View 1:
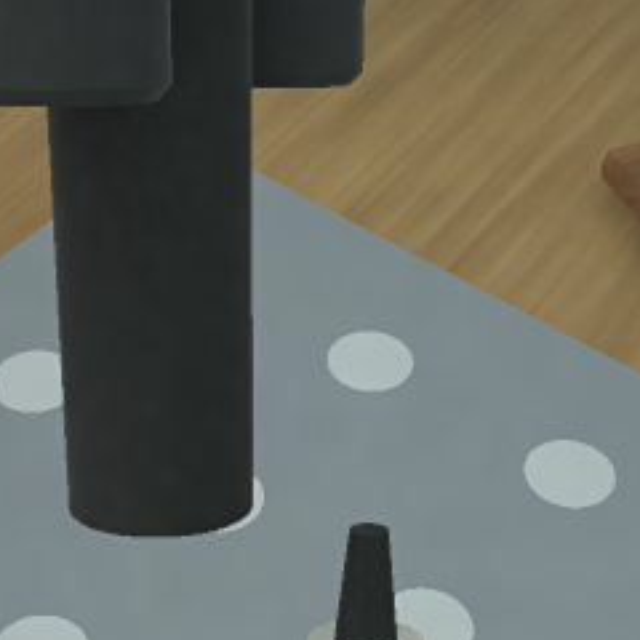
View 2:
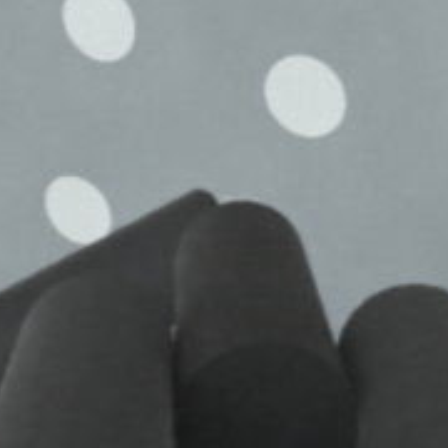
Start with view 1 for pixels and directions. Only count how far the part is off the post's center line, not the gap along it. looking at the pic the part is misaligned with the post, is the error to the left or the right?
to the left

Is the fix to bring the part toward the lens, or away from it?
Toward the lens, 4.0 mm.

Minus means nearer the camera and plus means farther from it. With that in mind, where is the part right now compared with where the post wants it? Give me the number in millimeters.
+4.0 mm
